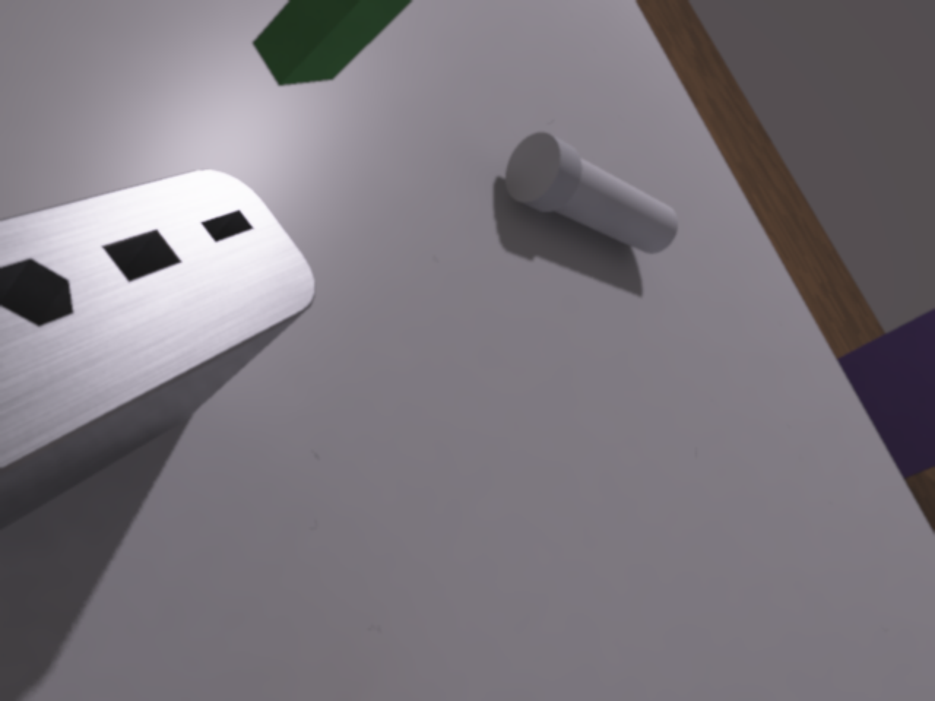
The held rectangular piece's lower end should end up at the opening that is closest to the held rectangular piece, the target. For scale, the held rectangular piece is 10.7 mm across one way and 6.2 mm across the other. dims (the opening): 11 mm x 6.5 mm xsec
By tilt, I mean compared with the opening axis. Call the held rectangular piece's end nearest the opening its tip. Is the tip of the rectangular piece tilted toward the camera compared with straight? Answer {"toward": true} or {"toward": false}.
{"toward": false}

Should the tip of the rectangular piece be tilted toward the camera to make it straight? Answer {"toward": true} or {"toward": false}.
{"toward": true}

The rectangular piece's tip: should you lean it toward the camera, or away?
toward

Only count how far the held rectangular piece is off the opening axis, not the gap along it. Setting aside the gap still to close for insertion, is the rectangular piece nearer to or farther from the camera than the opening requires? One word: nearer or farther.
nearer

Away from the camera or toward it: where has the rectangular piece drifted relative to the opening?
Toward it

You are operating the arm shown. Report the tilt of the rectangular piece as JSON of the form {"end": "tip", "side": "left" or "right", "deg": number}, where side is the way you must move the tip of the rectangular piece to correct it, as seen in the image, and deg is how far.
{"end": "tip", "side": "right", "deg": 3}

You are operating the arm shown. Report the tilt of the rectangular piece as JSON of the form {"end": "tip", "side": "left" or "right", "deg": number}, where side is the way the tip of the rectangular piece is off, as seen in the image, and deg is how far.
{"end": "tip", "side": "left", "deg": 3}

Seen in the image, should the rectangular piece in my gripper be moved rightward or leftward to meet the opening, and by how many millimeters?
Rightward, 0.7 mm
